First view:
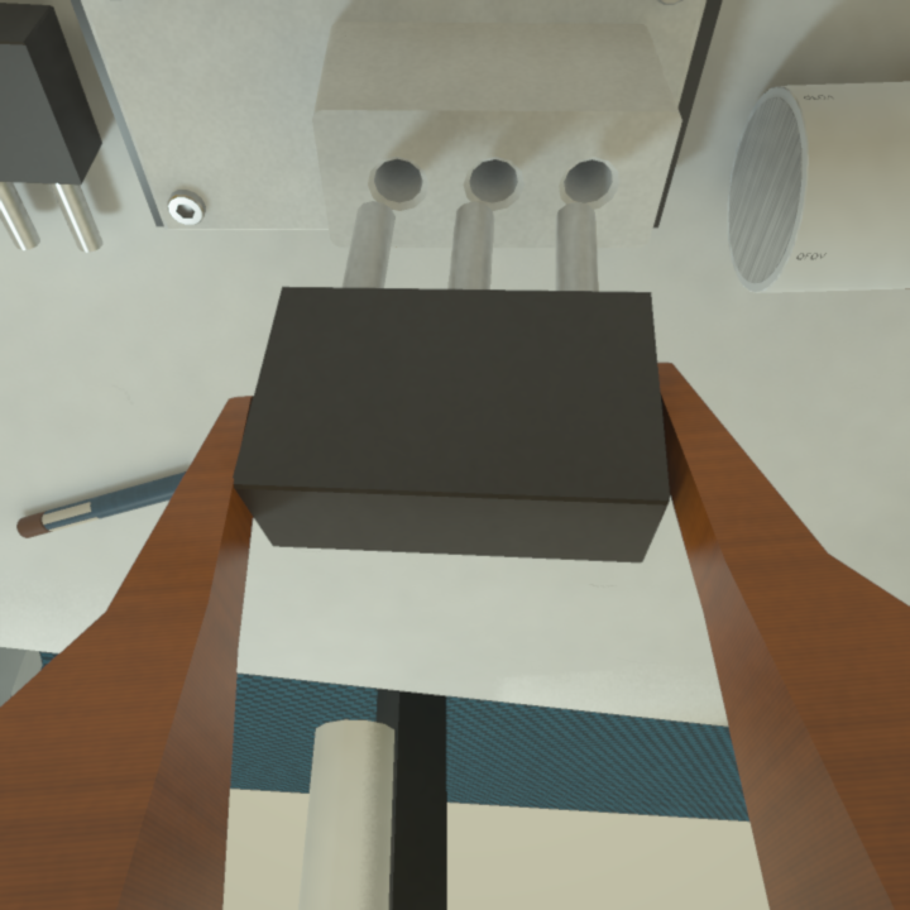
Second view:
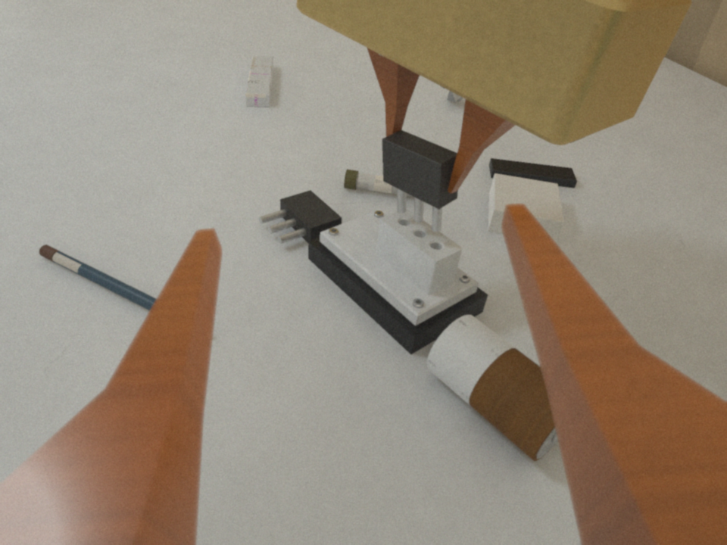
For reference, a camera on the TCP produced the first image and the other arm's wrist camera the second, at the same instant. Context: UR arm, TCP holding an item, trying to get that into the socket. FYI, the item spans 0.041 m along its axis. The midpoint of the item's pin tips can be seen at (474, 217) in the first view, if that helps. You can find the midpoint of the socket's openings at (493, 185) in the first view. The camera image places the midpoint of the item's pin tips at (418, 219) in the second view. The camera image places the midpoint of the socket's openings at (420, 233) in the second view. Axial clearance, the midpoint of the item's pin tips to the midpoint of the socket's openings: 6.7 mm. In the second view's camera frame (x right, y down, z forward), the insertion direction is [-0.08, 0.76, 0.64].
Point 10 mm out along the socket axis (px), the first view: (497, 234)
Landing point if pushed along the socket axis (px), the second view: (416, 230)
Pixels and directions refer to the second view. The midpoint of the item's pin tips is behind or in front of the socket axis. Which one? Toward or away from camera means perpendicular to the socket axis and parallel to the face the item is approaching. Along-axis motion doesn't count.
Behind
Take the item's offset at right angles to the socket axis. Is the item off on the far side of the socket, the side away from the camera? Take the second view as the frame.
Yes
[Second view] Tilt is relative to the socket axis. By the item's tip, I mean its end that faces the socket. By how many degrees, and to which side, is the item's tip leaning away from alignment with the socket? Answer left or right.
7 degrees, right
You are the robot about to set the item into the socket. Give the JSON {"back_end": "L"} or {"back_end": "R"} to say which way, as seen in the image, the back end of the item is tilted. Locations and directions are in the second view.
{"back_end": "L"}
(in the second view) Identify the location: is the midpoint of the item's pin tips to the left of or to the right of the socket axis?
Left
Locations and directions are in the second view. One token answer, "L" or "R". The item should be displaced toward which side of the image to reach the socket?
R
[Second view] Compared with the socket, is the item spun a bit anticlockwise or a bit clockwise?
anticlockwise
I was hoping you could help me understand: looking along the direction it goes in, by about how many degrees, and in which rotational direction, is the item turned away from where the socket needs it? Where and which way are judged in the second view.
4° counterclockwise
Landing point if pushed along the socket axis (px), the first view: (473, 184)
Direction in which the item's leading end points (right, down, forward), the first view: [0.07, -0.86, 0.51]
